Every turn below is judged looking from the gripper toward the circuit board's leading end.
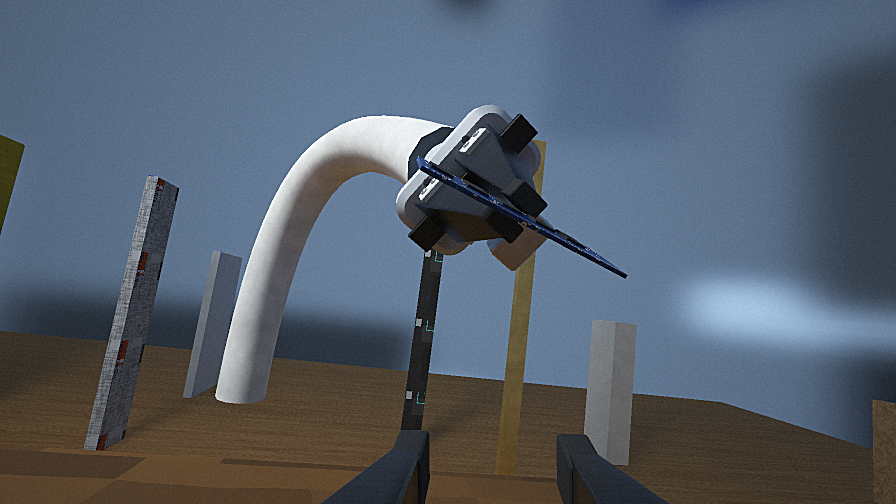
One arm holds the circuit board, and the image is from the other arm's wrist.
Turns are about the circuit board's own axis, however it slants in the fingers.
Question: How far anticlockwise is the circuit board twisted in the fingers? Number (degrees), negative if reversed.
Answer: -15

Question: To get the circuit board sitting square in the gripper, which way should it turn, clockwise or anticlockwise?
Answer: anticlockwise
